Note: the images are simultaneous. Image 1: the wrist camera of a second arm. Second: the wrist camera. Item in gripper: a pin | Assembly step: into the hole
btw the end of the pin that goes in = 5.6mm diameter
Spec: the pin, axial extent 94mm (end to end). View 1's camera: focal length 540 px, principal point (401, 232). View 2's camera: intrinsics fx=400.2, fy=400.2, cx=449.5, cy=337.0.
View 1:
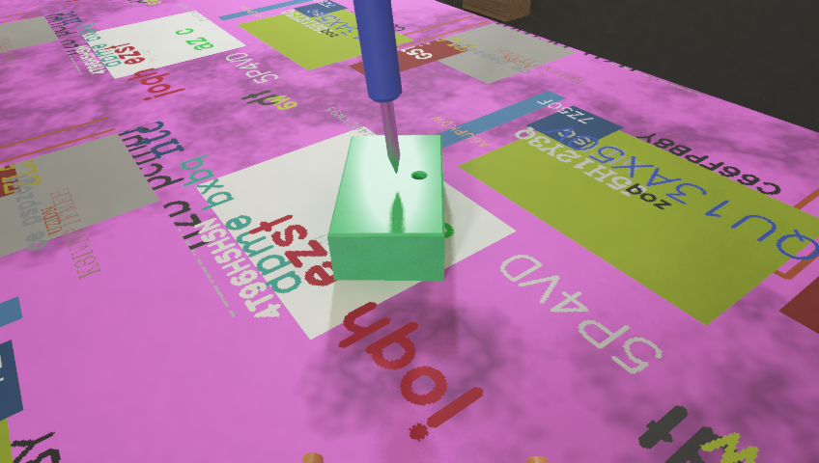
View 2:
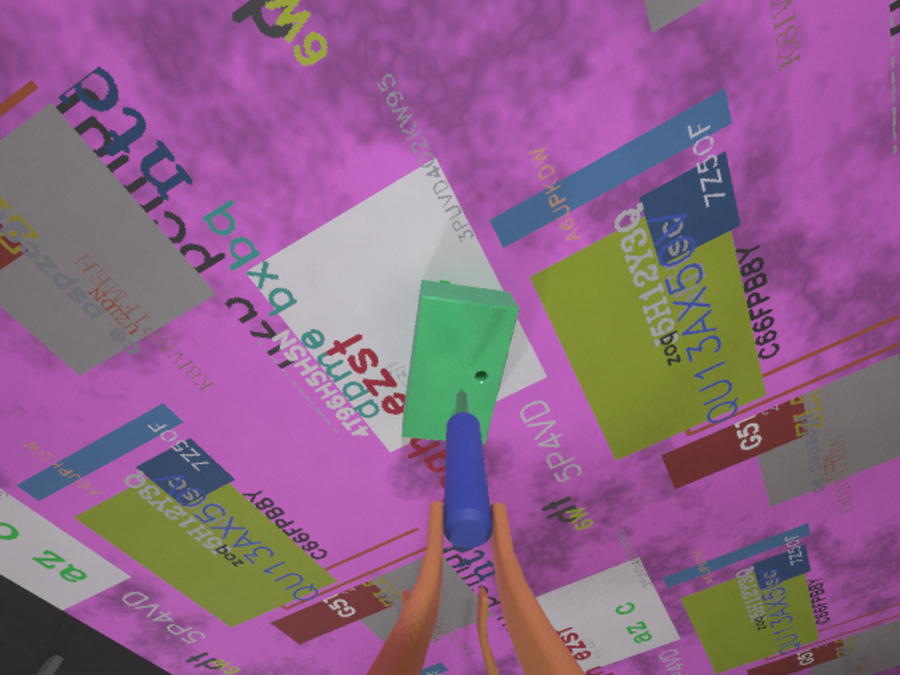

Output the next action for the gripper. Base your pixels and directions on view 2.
Swing the pin's rear end 3 deg right and 8 deg farther from the camera, pivoting on its tip. Move the pin 11.4 mm right and 1.8 mm closer to the camera. Then guide it straight in.
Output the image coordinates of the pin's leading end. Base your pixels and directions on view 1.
(396, 173)
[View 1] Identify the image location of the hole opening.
(419, 175)
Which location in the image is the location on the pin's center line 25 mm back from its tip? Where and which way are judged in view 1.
(388, 119)
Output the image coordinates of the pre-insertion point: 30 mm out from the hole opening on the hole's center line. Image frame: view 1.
(418, 115)
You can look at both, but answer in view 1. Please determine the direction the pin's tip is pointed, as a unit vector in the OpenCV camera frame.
[0.12, 0.84, 0.53]
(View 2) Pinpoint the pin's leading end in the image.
(461, 389)
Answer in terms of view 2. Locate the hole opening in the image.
(481, 376)
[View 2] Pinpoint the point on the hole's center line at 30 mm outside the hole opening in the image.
(490, 411)
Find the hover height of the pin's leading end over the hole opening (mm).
4.9
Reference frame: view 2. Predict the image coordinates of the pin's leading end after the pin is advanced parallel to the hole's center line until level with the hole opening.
(460, 384)
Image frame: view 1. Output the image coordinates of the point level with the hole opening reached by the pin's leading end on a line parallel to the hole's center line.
(397, 182)
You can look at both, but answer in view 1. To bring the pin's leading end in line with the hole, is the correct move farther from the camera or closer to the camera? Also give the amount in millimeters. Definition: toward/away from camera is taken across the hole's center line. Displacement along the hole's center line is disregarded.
5.2 mm farther
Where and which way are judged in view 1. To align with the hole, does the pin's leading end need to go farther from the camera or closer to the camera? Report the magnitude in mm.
5.2 mm farther
